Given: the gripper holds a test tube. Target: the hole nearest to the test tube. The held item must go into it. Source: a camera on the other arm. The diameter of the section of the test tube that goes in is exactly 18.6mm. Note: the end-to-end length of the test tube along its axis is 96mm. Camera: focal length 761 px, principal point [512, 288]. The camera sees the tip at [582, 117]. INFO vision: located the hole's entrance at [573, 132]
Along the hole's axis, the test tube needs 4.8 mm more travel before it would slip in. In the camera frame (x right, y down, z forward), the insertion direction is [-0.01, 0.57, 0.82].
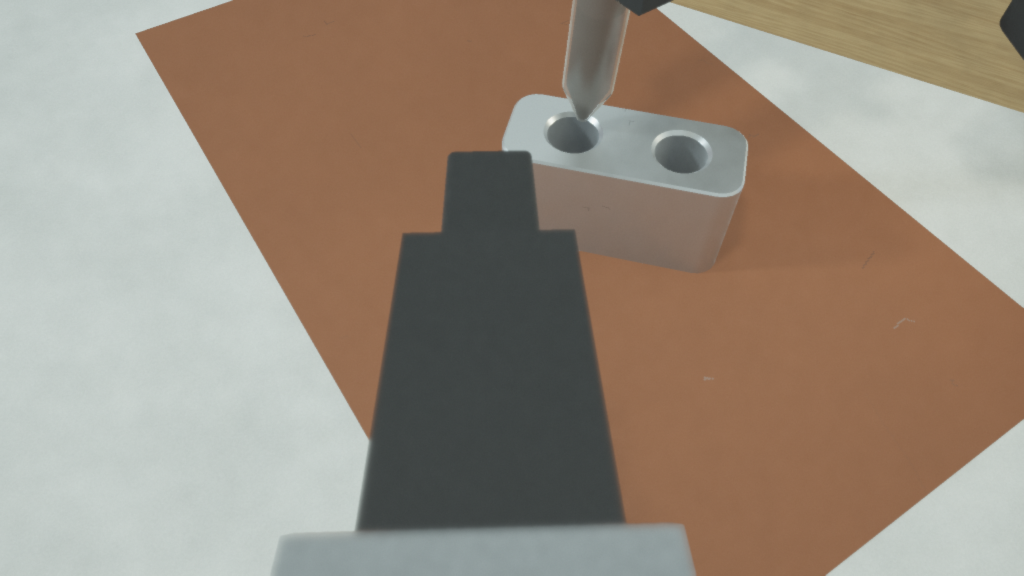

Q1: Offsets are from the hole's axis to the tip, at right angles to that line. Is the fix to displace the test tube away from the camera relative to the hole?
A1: No
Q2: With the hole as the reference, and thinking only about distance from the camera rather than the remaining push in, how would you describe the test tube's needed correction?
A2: Closer to the camera
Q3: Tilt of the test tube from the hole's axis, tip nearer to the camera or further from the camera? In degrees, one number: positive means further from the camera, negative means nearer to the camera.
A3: 5
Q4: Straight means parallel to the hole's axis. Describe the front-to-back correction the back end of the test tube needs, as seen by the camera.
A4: Leaning away from the camera
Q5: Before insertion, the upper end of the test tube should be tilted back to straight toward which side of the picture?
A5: Left
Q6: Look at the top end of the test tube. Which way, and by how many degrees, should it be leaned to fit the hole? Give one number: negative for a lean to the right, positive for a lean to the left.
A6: +2°
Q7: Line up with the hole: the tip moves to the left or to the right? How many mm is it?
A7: 2.9 mm left
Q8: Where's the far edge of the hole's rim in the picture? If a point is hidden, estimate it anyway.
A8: [575, 114]
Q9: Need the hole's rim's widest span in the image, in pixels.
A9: 52
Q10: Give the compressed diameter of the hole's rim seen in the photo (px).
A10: 37
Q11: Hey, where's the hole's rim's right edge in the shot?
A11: [599, 134]
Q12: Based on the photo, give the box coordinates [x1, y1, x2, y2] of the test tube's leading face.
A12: [576, 112, 588, 121]
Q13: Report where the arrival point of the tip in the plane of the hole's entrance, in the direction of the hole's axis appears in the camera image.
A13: [581, 126]
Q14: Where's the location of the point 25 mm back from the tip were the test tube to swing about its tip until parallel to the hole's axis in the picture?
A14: [588, 63]
